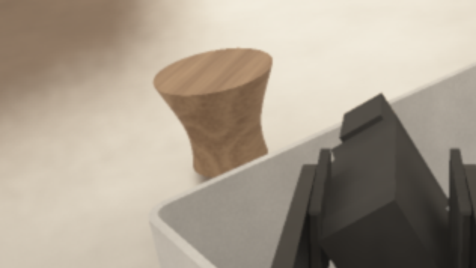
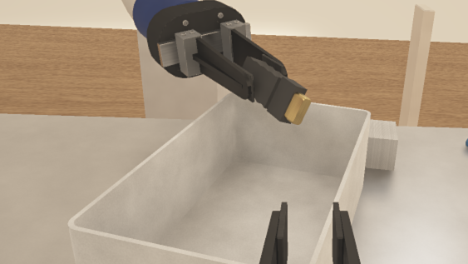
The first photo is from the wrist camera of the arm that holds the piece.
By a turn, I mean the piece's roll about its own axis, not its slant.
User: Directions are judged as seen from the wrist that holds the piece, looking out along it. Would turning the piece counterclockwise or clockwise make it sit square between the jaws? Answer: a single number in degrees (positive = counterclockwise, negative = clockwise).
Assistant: -31

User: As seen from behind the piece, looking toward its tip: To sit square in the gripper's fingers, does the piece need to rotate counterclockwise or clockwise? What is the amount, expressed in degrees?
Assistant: 31° clockwise

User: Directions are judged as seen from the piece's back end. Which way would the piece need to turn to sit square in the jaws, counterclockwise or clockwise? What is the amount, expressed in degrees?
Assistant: 31° clockwise
